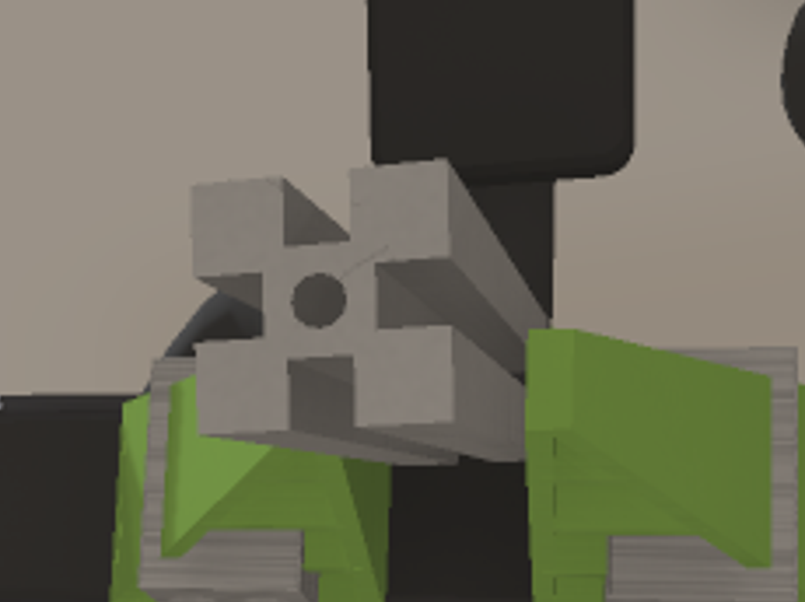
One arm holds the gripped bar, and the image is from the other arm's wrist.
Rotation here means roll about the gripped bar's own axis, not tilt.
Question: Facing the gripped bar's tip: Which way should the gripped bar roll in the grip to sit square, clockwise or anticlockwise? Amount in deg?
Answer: clockwise, 3°
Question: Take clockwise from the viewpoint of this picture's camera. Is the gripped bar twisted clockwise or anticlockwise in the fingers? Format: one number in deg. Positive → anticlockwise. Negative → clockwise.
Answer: 3
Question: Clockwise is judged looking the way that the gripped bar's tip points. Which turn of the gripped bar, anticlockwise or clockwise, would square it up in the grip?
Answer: anticlockwise
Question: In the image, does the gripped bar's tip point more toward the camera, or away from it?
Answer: toward
